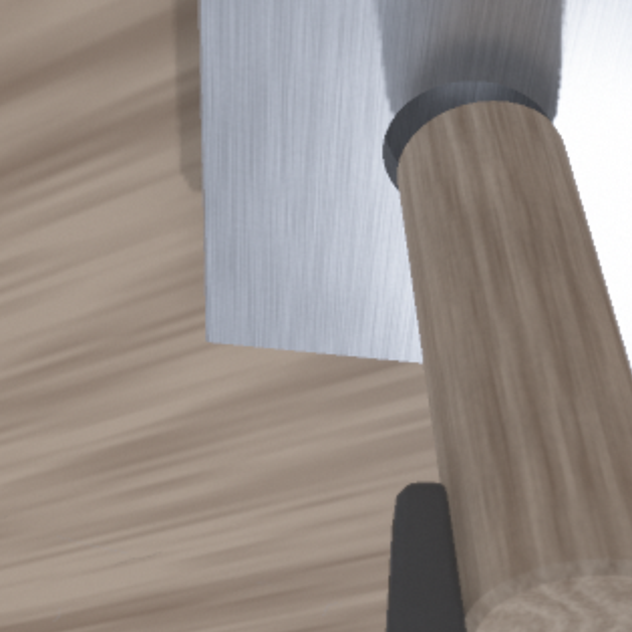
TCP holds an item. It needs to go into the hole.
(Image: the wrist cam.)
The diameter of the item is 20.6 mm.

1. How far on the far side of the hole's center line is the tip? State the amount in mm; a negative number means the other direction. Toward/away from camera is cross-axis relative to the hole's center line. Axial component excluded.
-2.8
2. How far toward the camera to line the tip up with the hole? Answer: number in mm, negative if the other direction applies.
-2.8
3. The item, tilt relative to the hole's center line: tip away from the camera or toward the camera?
Toward
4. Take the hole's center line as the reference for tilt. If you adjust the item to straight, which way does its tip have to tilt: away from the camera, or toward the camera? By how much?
Away from the camera, 2 degrees
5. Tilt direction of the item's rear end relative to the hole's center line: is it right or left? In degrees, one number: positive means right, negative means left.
7
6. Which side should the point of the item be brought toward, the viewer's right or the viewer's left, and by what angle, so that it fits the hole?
The viewer's right, 7°
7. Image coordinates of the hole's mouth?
(468, 153)
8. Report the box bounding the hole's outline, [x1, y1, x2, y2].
[382, 81, 557, 218]
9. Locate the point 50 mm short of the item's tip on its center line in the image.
(552, 498)
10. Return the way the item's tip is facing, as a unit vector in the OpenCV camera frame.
[0.00, -0.70, 0.71]
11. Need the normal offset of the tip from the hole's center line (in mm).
3.1 mm
